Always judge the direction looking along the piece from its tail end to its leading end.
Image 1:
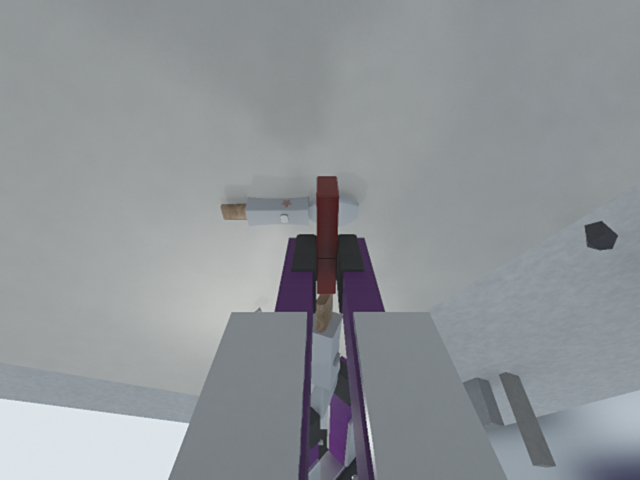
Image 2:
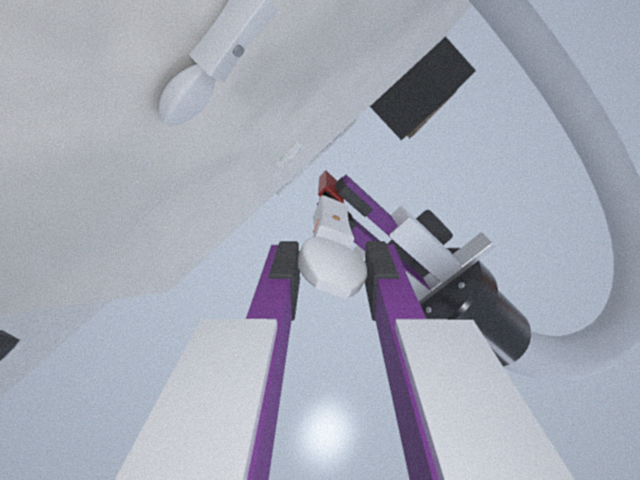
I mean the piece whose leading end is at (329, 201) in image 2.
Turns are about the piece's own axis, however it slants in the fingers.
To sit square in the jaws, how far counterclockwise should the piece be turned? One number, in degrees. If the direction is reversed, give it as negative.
21.9
